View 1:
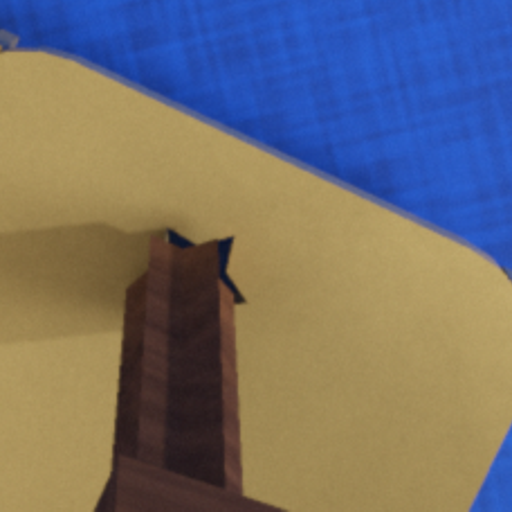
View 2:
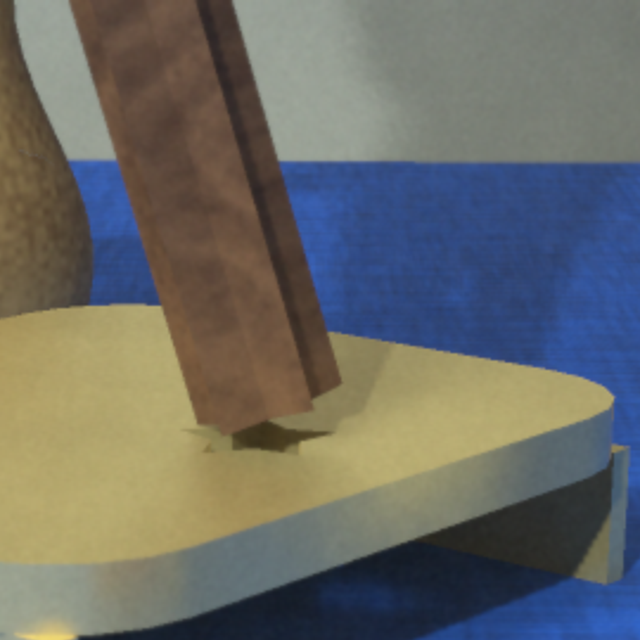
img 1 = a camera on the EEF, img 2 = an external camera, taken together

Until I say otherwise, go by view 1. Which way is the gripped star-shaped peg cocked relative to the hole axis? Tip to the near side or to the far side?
Near side
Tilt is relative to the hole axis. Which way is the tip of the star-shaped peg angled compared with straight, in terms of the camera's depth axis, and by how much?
Toward the camera, 16°
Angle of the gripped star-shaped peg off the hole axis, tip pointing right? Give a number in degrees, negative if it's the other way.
-5
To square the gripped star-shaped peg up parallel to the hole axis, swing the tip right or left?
Right
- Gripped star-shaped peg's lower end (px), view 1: [181, 276]
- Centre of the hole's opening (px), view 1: [194, 277]
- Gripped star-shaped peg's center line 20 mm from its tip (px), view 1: [179, 365]
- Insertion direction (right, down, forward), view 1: [0.05, -0.05, 1.00]
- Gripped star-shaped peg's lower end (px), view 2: [269, 410]
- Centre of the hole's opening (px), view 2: [256, 437]
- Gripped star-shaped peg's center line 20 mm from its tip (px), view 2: [210, 211]
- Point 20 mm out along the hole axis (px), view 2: [258, 231]
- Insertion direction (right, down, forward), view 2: [0.00, 0.94, 0.34]
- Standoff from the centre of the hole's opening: 2.4 mm
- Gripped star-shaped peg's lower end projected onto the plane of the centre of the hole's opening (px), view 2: [269, 433]
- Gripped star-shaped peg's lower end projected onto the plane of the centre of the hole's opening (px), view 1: [182, 271]
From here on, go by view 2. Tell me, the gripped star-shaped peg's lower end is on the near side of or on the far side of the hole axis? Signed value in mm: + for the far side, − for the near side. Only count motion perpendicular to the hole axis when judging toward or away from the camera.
1.5
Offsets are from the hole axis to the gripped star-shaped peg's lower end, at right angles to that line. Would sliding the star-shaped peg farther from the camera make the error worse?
Yes
